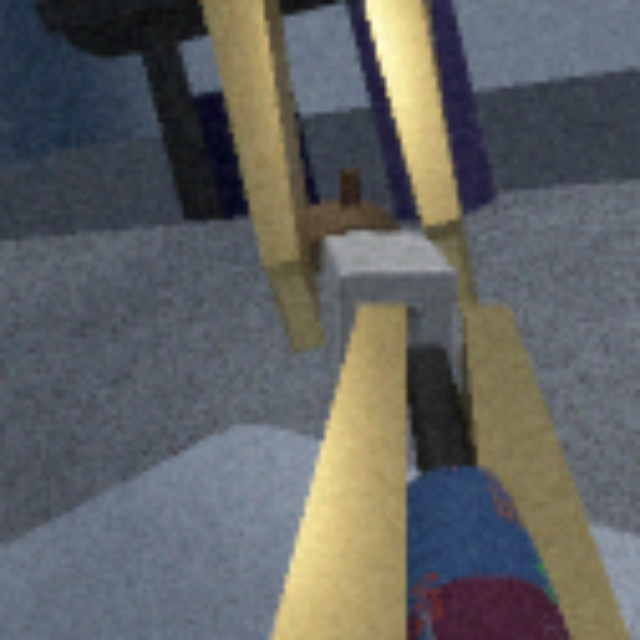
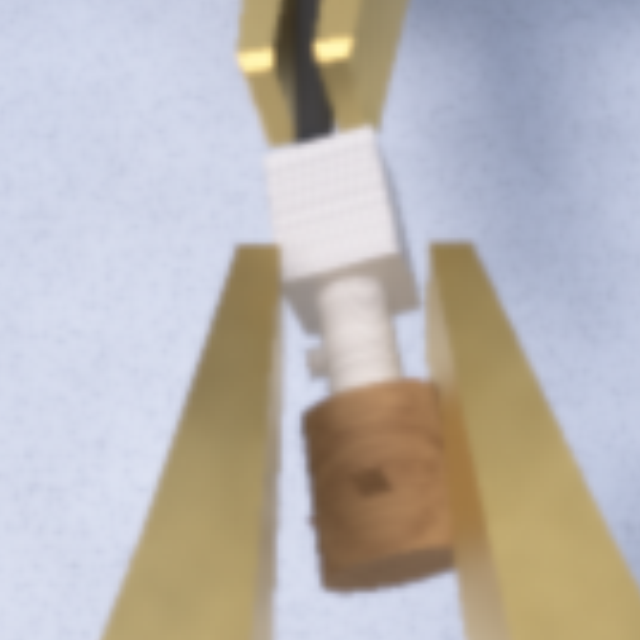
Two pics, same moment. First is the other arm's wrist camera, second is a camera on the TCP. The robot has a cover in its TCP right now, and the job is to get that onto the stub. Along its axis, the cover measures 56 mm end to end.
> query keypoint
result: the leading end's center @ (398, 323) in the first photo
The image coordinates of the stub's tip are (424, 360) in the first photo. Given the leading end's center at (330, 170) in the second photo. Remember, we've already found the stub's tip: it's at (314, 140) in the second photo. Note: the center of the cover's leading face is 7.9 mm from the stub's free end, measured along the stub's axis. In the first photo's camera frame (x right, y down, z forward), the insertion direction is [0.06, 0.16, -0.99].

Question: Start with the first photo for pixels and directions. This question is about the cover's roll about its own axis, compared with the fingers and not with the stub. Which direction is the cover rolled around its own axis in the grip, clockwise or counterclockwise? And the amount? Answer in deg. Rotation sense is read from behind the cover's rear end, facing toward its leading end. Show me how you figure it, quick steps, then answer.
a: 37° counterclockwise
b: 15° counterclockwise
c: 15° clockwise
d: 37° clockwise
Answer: Across its leading end, its midline runs from (338, 325) to (457, 322)
Square in the fingers, that would run from (340, 340) to (455, 307)
So it's rolled about 15° counterclockwise
So: b
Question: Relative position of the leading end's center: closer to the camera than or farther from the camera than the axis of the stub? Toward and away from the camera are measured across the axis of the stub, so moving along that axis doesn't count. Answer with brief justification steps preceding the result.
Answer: The first photo: leading end at (398, 323), stub at (424, 360)
The second photo: leading end at (330, 170), stub at (314, 140)
Let g be the gap along the axis, d the offset away from the first photo's camera, and s the offset to the right in the first photo
s ≈ -2.4 mm
In the first photo it looks 5.2 mm out along the axis: 0.34 g - 0.94 d - 0.02 s = 5.2
In the second photo it looks 4.2 mm out along the axis: 0.76 g + 0.65 d + 0.04 s = 4.2
Solving: g = 7.9 mm, d = -2.6 mm
So: closer
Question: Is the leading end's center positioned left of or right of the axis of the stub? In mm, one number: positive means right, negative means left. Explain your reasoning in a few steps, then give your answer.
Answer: Leading end at (398, 323), stub at (424, 360)
Gap along the axis ≈ 7.9 mm
Pushed straight on, it lands at (401, 343)
Its miss has a component of 19.2 px left
Scale that way ≈ 8.08 px/mm
Offset = 19.2 / 8.08 = 2.4 mm
So: -2.4
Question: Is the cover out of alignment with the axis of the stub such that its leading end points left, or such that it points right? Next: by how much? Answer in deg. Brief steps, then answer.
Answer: Leading end at (398, 323)
50 mm back along its center line: (349, 233)
If it were straight, that would be at (383, 232)
The difference has a component of 33.5 px left
At about 5.92 px/mm, that's 33.5 / 5.92 = 5.7 mm
Its rear end leans asin(5.7 / 50) = 7° that way, so its leading end points right
So: right, 7°
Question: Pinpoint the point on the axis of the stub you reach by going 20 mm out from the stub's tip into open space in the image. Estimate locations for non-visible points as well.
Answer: (414, 311)
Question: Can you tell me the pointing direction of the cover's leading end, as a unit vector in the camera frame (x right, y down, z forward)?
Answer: [0.18, 0.16, -0.97]
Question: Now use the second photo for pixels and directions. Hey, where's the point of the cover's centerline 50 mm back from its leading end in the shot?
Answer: (389, 516)
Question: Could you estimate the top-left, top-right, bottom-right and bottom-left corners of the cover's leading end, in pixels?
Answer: (260, 155), (372, 123), (396, 184), (290, 214)
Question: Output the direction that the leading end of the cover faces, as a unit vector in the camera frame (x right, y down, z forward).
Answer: [-0.12, -0.73, 0.67]
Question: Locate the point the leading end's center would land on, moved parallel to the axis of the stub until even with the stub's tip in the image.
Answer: (329, 127)
